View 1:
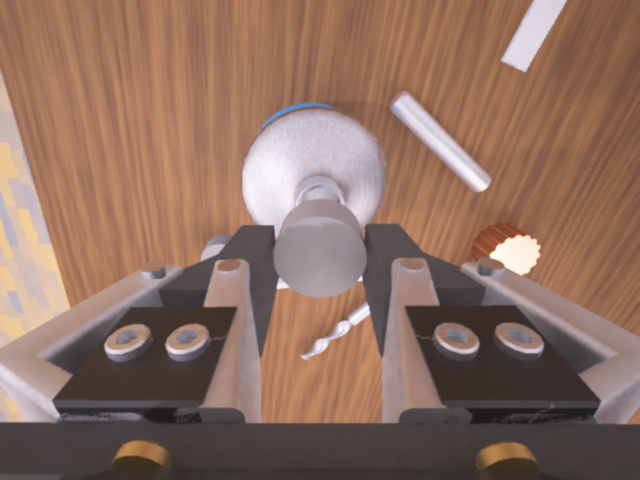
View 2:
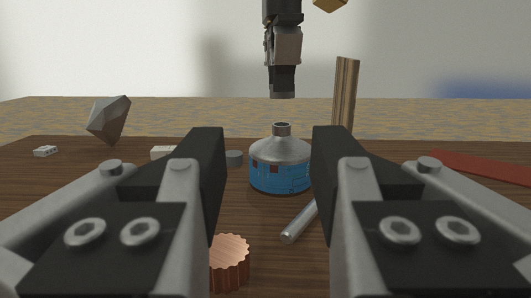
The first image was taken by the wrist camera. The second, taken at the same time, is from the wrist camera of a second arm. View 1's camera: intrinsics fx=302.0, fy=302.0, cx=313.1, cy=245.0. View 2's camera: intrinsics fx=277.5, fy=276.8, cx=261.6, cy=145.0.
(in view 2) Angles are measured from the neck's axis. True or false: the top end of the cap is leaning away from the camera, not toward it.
True
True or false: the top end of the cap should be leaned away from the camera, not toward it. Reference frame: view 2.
False
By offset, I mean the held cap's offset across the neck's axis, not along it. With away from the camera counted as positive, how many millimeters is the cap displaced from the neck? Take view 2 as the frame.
3 mm
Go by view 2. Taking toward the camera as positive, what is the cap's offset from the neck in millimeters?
-3 mm
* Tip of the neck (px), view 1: (320, 207)
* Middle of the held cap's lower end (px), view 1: (320, 237)
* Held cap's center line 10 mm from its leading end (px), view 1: (320, 252)
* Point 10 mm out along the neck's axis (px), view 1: (323, 217)
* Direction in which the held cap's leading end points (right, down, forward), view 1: [0.04, -0.47, 0.88]
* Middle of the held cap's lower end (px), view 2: (282, 98)
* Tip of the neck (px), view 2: (281, 124)
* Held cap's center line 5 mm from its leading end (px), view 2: (282, 93)
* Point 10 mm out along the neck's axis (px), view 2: (281, 114)
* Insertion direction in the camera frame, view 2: [0.00, 0.94, 0.34]
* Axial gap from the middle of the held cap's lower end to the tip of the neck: 27 mm
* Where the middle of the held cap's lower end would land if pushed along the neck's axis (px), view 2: (281, 123)
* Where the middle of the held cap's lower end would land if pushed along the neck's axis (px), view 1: (314, 207)
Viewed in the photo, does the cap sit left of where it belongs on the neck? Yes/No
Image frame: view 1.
Yes
